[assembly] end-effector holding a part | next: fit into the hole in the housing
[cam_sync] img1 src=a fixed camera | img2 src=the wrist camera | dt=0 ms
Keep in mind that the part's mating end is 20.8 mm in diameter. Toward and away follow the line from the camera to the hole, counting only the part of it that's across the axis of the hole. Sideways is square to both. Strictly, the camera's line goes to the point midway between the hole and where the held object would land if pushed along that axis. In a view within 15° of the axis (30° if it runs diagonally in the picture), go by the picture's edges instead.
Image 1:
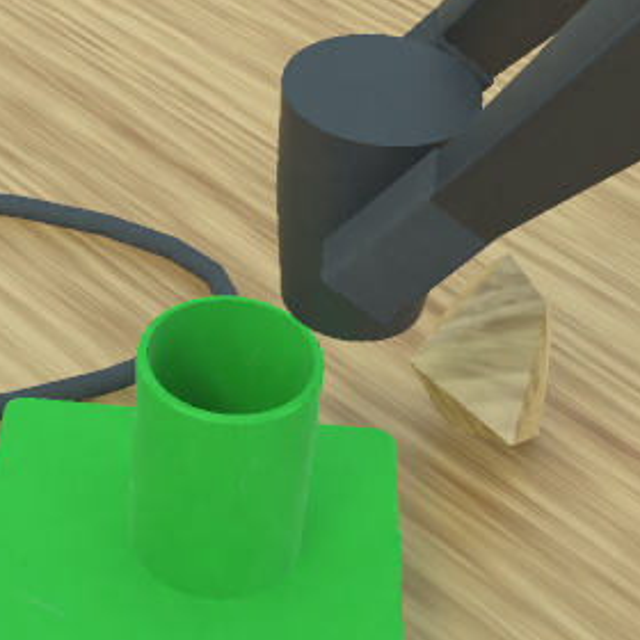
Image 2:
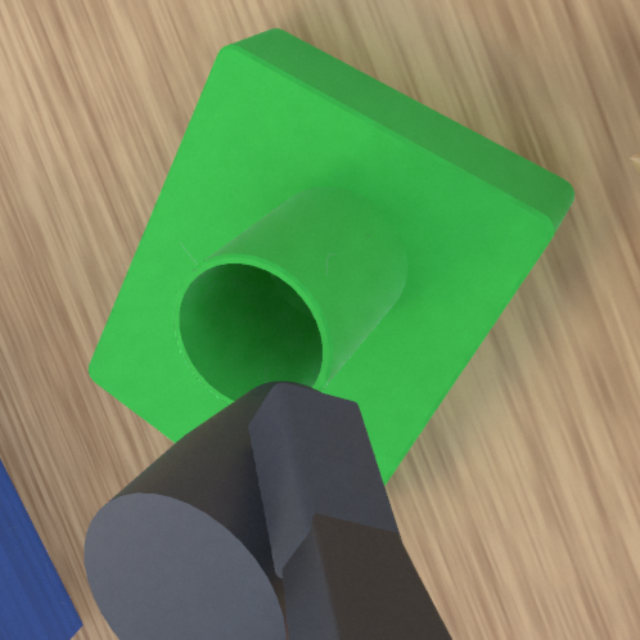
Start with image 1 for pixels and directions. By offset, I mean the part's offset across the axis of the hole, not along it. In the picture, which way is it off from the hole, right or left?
right
